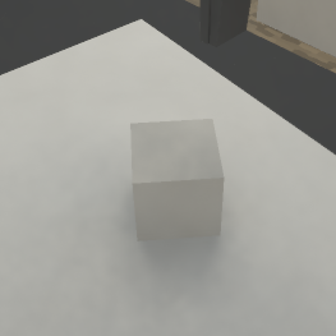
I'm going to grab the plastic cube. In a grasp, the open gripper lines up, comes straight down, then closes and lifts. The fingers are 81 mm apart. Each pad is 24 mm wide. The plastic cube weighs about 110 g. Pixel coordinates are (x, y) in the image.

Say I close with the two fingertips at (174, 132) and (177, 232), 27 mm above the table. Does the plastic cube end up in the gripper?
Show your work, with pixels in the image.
Way in: clear.
The fingers overlap it by 22 mm from their tips.
Width at the pads: 49 mm
Once gripped, the pads press on it head-on.
Weight: about 110 g
Center of mass: (175, 179), 1 mm horizontally from the middle of where it's gripped
The pads can hold that.
Answer: Yes.
